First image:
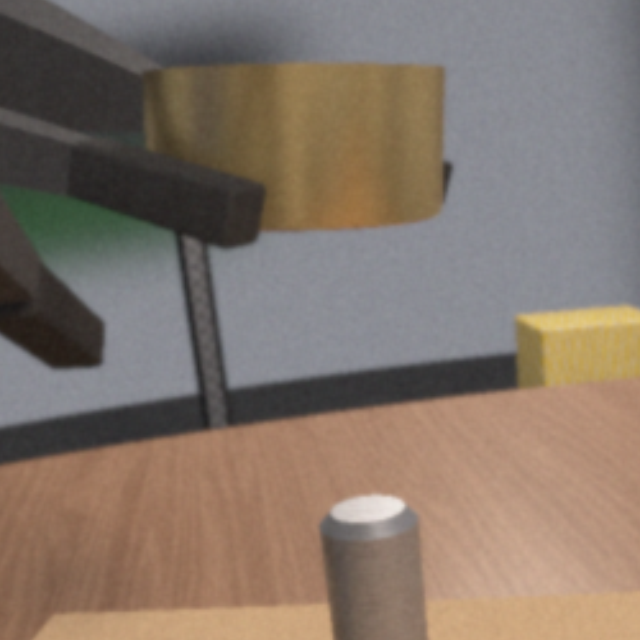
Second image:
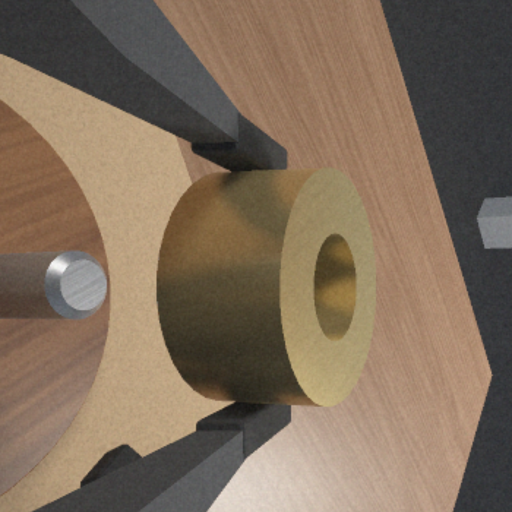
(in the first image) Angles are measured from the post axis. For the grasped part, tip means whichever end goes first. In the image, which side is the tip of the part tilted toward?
Left
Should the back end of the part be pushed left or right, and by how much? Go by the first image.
Left, 6.1°
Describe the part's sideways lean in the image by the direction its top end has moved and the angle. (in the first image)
Right, 6.1°
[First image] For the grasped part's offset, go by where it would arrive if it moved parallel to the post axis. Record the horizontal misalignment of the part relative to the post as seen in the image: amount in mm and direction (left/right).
5.4 mm left
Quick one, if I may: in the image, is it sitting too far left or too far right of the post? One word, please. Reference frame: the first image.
left
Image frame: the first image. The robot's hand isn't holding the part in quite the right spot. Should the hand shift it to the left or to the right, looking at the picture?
It should shift it to the right.
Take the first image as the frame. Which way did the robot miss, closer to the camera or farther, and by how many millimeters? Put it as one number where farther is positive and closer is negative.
+2.9 mm
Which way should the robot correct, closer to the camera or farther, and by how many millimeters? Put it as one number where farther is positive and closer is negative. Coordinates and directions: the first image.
-2.9 mm
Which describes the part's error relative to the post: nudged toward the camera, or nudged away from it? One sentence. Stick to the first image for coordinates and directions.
It's nudged away from the camera.
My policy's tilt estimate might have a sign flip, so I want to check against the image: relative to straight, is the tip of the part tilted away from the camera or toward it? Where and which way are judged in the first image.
The tip is tilted away from the camera.
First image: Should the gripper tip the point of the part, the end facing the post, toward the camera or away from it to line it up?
Toward the camera
